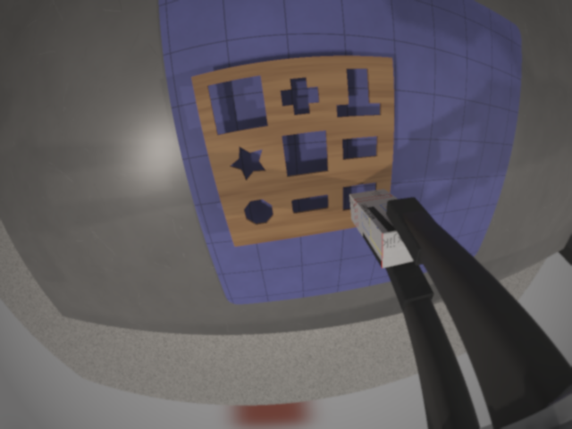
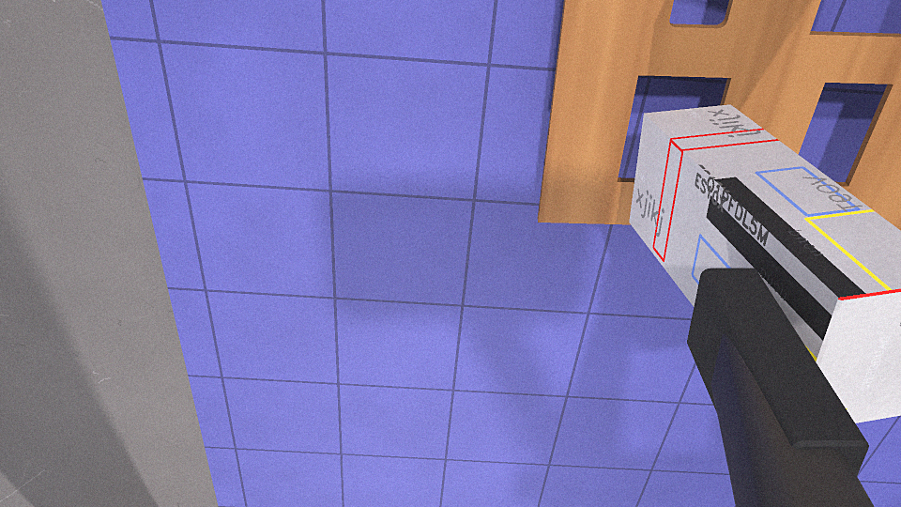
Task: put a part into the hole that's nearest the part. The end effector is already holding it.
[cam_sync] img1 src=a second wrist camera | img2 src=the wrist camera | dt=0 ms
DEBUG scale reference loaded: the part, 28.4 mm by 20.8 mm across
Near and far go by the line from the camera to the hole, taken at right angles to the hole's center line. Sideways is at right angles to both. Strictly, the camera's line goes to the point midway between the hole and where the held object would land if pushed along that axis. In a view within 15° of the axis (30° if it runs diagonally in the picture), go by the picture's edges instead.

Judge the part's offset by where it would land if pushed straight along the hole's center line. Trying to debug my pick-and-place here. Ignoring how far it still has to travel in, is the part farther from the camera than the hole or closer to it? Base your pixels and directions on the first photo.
Farther

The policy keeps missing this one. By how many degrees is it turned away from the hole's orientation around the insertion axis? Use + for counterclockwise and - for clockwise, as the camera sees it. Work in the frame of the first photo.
2°

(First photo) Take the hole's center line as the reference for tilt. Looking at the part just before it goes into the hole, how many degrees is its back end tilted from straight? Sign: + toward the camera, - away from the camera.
+12°
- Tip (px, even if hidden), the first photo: [367, 204]
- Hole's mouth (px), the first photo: [359, 196]
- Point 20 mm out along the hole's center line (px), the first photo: [369, 209]
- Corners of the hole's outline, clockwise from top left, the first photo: [342, 187], [376, 182], [375, 205], [342, 210]
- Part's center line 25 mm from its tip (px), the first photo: [378, 215]
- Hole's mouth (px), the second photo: [671, 132]
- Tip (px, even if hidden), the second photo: [677, 164]
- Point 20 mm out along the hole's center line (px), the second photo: [692, 175]
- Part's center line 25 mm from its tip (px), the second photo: [730, 218]
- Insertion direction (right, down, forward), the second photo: [0.01, -0.62, 0.79]
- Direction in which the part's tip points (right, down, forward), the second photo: [-0.18, -0.54, 0.82]
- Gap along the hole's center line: 12 mm
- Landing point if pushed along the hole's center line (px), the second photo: [665, 140]
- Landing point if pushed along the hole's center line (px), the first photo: [362, 197]

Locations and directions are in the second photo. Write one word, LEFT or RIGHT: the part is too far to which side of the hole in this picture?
LEFT
